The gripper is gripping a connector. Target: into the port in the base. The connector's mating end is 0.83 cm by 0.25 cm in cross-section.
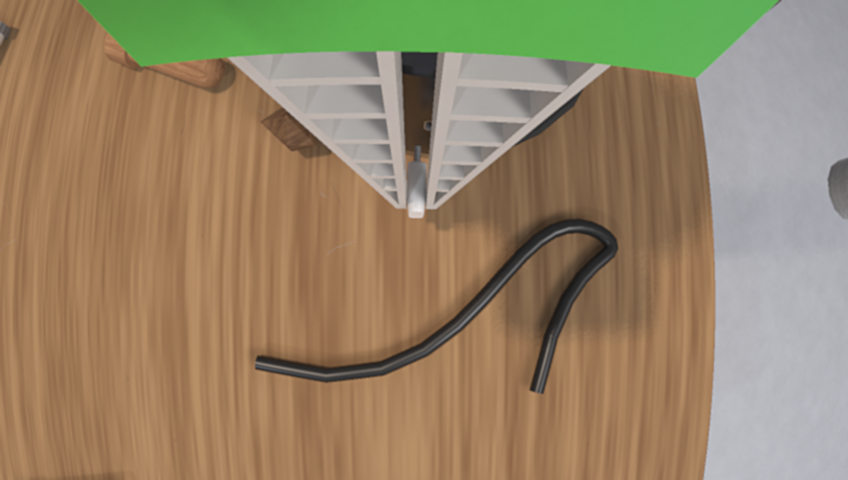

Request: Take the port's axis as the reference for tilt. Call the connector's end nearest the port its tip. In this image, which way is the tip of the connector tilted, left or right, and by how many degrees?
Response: Left, 8 degrees

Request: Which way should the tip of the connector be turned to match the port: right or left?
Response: Right

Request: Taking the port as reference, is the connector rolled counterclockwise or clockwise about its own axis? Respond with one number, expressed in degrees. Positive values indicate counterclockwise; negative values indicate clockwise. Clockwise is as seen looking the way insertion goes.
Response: 2

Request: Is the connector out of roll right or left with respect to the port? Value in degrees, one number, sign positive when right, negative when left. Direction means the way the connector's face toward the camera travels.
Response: -2

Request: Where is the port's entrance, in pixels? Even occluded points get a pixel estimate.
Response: (429, 126)

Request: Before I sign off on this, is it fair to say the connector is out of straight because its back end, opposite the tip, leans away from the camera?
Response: No

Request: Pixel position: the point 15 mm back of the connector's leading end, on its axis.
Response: (416, 189)

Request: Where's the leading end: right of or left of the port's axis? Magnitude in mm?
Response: 3.0 mm left

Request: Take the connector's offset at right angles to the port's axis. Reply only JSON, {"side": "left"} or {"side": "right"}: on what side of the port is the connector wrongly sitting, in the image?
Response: {"side": "left"}

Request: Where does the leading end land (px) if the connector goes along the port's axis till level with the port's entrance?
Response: (421, 126)

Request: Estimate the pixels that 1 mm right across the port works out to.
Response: 2.8

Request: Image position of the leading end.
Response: (417, 149)

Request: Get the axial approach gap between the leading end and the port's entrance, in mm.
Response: 8.9

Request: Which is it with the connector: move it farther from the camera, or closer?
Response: Move it closer to the camera, 1.9 mm.
